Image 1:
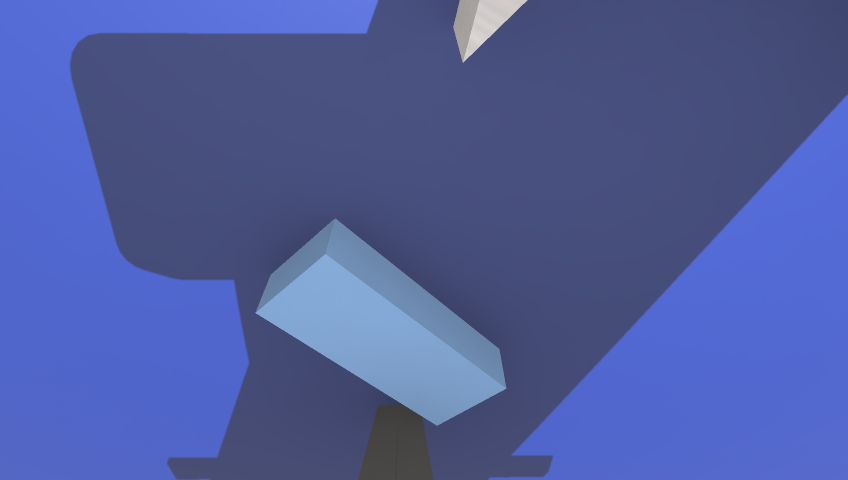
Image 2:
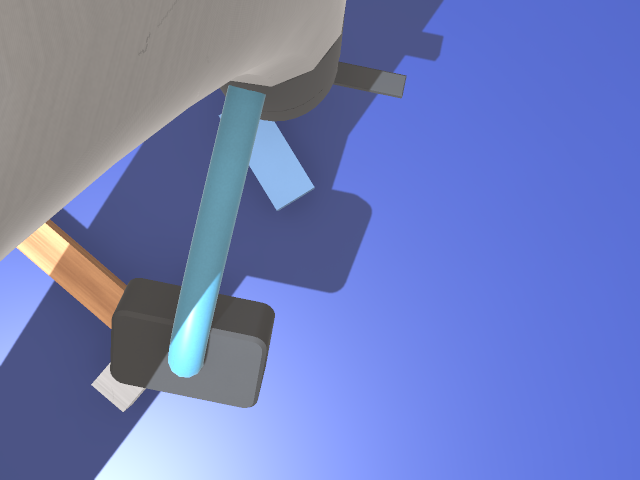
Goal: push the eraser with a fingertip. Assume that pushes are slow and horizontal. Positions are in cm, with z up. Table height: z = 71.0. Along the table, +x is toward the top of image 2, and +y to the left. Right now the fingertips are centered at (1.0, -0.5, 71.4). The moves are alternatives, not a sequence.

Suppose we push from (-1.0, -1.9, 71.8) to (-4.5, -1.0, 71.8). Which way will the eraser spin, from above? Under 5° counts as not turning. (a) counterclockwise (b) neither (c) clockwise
c

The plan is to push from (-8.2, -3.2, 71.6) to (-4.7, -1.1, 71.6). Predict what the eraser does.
It slides along with almost no turn.

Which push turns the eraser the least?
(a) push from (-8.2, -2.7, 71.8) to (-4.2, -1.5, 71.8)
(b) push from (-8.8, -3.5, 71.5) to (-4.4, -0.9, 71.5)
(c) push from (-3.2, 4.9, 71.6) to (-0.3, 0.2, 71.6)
(b)

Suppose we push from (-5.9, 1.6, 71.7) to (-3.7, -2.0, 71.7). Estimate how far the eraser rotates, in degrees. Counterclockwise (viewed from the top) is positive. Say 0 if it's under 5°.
52

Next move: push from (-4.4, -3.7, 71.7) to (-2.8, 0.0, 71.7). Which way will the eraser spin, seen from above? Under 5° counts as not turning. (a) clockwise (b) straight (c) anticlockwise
a

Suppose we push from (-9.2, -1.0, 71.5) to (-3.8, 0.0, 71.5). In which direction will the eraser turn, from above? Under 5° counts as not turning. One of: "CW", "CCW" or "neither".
neither

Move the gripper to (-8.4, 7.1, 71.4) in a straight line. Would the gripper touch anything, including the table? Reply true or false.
true

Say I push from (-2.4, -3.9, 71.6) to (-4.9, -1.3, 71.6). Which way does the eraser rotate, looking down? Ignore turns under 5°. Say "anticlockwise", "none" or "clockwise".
clockwise

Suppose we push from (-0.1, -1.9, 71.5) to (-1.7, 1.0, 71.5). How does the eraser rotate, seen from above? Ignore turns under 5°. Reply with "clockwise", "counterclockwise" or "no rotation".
counterclockwise

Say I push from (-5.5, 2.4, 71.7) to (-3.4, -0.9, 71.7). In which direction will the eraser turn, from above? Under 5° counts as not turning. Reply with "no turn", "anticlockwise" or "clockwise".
anticlockwise
